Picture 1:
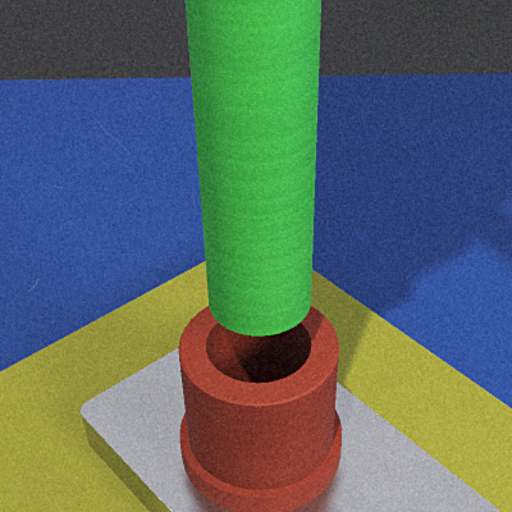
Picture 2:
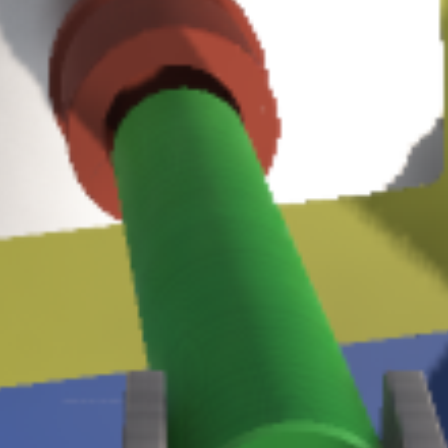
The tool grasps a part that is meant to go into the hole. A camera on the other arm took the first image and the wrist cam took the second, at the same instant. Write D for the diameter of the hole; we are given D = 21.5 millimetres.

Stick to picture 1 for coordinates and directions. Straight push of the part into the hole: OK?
Yes. It's lined up and straight, so guide it straight in.
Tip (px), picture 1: (259, 300)
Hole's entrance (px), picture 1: (258, 344)
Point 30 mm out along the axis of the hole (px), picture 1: (255, 225)
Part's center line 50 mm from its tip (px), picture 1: (254, 56)
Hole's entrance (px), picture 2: (173, 134)
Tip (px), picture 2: (181, 155)
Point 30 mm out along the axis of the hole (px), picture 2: (193, 201)
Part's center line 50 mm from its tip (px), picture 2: (221, 289)
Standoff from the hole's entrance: 11.7 mm
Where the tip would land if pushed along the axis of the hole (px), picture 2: (173, 131)
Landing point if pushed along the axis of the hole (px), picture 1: (260, 343)
